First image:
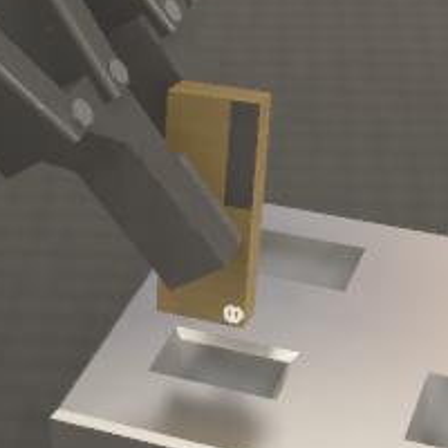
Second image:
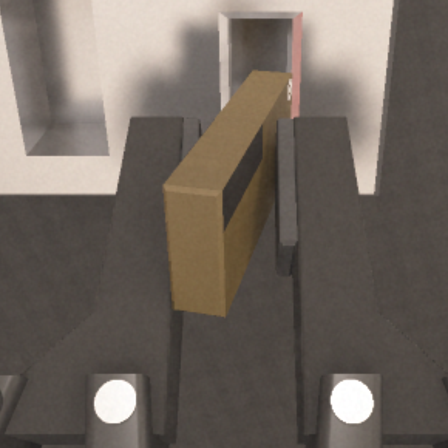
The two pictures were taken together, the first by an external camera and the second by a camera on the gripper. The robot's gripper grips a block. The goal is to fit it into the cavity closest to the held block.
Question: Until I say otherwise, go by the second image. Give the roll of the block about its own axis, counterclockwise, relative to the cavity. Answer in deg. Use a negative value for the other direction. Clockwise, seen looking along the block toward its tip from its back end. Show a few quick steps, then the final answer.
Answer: Across its tip, its midline runs from (256, 117) to (288, 120)
Matched to the cavity, that would run from (256, 117) to (288, 120)
So it's rolled about 0°
Answer: 0
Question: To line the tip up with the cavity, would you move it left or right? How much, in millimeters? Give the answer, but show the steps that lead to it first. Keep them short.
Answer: Tip at (272, 118), cavity at (260, 80)
Gap along the axis ≈ 12.1 mm
Pushed straight in, it lands at (270, 96)
Its miss has a component of 9.8 px right
Scale that way ≈ 5.22 px/mm
Offset = 9.8 / 5.22 = 1.9 mm
Answer: 1.9 mm left
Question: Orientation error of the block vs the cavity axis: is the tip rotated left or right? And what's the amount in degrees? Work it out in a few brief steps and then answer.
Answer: Tip at (272, 118)
30 mm back along its center line: (226, 199)
If it were straight, that would be at (278, 199)
The difference has a component of 52.3 px left
At about 7.53 px/mm, that's 52.3 / 7.53 = 6.9 mm
Its back end leans asin(6.9 / 30) = 13° that way, so its tip points right
Answer: 13° right
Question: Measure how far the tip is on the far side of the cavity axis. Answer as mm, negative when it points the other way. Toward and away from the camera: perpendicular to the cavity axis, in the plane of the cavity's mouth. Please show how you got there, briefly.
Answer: The second image: tip at (272, 118), cavity at (260, 80)
The first image: tip at (205, 314), cavity at (224, 361)
Let g be the gap along the axis, d the offset away from the second image's camera, and s the offset to the right in the second image
s ≈ 1.9 mm
In the second image it looks 6.7 mm out along the axis: 0.3 g + 0.95 d - 0.03 s = 6.7
In the first image it looks 8.9 mm out along the axis: 0.78 g + 0.17 d - 0.6 s = 8.9
Solving: g = 12.2 mm, d = 3.3 mm
Answer: 3.3
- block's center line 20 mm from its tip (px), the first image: (211, 214)
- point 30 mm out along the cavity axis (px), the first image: (224, 232)
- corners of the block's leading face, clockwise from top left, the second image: (256, 72), (290, 74), (287, 162), (256, 159)
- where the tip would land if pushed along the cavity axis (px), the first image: (205, 364)
